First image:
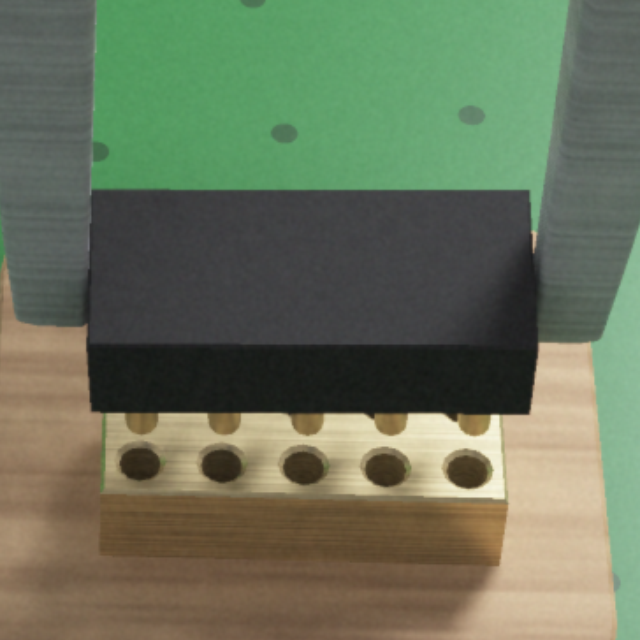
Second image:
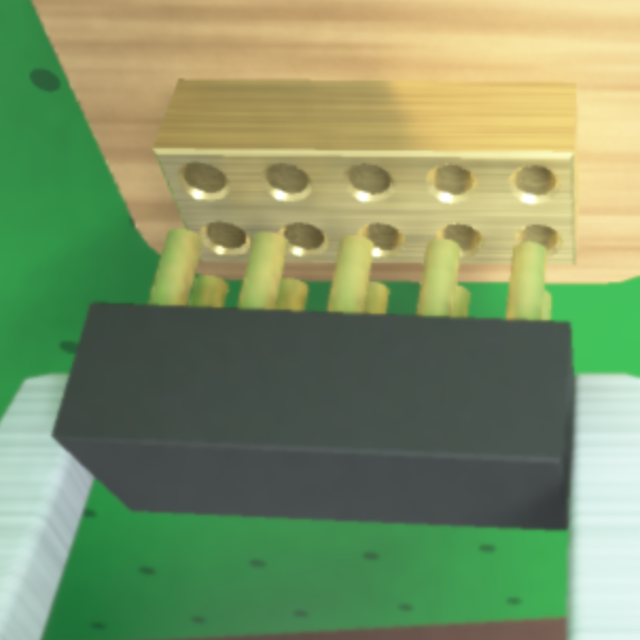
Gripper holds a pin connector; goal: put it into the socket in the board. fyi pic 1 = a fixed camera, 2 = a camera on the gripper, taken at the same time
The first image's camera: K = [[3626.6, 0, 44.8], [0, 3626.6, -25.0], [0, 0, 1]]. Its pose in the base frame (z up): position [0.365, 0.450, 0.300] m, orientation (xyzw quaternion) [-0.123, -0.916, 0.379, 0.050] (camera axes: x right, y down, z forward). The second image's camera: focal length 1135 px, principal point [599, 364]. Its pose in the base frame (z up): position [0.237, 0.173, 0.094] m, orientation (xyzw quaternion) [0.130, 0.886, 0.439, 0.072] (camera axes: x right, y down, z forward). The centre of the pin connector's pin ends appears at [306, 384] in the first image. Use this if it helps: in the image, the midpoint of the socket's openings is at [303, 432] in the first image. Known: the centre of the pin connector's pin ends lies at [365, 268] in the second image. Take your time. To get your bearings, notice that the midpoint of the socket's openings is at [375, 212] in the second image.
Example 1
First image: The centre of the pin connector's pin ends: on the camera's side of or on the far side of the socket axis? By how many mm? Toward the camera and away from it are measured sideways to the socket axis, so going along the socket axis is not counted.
far side, 0.1 mm
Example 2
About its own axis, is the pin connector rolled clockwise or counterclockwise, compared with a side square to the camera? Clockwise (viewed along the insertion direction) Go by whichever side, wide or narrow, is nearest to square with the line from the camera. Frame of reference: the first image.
counterclockwise
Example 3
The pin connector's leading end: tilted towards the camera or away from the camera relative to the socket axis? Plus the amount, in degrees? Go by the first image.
away, 10°
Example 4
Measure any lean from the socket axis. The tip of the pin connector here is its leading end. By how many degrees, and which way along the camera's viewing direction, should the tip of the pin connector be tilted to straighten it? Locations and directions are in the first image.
10° toward the camera
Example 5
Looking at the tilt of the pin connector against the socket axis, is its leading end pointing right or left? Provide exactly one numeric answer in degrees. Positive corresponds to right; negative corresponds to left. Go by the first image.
1
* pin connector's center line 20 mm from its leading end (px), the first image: [310, 280]
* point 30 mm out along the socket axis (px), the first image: [318, 232]
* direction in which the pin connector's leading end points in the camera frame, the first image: [0.04, 0.58, 0.82]
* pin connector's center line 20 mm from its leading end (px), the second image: [332, 462]
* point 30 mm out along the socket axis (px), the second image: [327, 470]
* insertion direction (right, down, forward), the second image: [0.01, -0.80, 0.60]
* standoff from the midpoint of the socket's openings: 7.4 mm
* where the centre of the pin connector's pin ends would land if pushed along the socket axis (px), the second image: [375, 212]
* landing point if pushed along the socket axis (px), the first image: [303, 431]
